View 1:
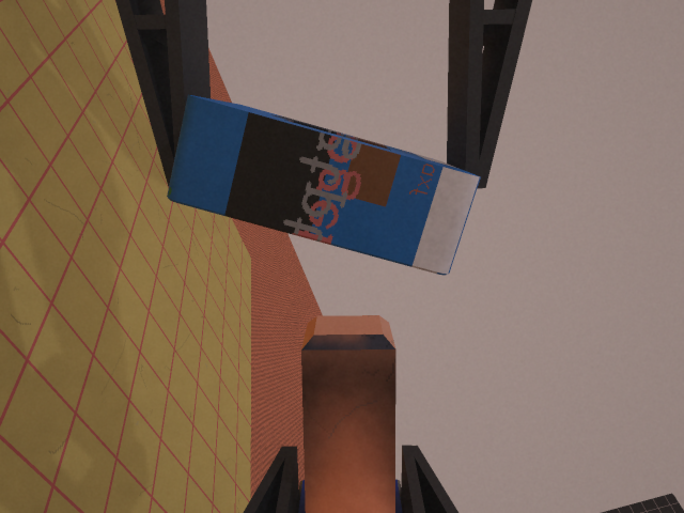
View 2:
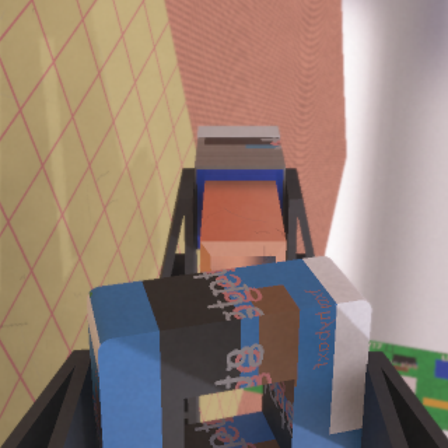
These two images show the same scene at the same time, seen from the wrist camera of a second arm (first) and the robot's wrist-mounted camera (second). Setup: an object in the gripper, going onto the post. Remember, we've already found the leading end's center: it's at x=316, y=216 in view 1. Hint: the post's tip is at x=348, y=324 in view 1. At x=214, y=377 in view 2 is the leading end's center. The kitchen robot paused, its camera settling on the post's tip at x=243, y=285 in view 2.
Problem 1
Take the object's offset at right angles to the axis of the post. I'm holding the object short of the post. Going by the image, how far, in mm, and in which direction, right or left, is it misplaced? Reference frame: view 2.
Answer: 5.0 mm, left
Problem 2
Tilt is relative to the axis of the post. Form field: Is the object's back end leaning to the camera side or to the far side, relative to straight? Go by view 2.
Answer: The back end leans 3° to the far side.
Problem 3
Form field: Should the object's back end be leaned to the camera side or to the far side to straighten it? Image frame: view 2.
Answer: The back end should be leaned 3° to the camera side.
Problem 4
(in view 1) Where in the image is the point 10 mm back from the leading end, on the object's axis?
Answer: x=332, y=156
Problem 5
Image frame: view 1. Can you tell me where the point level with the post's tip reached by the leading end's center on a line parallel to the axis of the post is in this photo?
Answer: x=319, y=334
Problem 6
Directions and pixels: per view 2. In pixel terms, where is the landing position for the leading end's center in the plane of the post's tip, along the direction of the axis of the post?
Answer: x=216, y=313
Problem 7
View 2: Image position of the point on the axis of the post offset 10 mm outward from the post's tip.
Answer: x=244, y=313
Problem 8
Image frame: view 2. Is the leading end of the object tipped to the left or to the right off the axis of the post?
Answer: Left
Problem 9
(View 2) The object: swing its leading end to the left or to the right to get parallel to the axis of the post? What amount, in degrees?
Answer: 16 degrees right
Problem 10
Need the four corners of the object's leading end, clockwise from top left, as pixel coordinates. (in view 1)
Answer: x=162, y=199, x=225, y=174, x=417, y=227, x=451, y=278
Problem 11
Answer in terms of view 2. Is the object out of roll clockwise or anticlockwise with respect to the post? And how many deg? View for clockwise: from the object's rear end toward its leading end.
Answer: 0 degrees
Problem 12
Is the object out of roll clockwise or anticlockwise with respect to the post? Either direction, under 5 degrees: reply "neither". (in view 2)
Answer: neither
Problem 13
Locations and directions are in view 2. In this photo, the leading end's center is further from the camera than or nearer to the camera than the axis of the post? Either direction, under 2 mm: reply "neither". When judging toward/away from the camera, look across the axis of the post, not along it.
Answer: Further
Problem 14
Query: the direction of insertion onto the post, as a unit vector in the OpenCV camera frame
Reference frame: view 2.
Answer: [0.02, -0.26, 0.96]
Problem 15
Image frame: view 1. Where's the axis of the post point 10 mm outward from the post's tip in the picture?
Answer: x=347, y=269
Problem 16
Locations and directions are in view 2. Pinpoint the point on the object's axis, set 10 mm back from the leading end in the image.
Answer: x=232, y=419
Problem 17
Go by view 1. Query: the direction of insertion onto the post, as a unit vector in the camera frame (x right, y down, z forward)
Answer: [0.01, 0.98, 0.17]
